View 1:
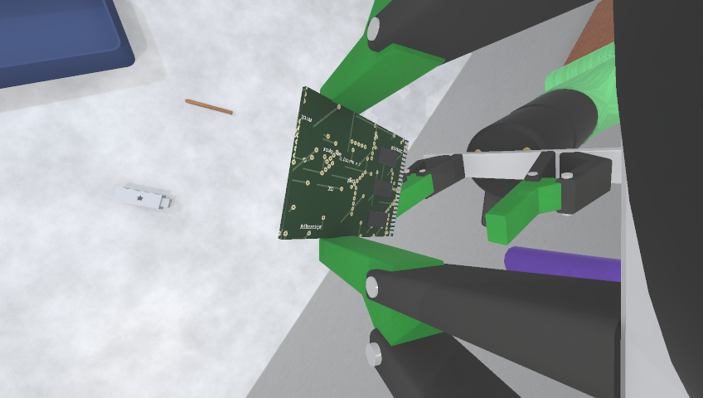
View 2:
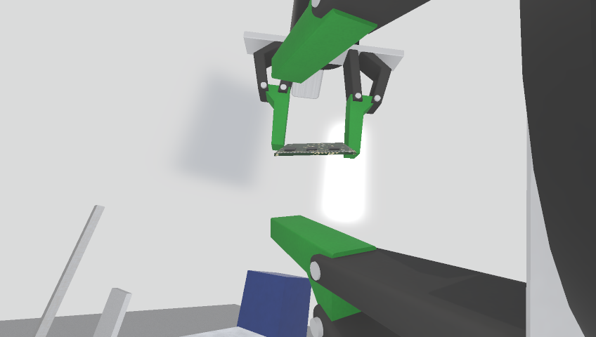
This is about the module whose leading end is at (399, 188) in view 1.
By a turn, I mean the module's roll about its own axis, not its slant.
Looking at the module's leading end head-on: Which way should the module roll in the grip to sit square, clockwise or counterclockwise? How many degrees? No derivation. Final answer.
Clockwise, 8°

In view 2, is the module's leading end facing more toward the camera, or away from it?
Toward

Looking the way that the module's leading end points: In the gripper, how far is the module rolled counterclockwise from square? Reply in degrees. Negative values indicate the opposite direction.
-8

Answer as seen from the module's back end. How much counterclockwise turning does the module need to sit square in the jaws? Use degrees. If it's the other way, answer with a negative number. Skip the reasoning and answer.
8
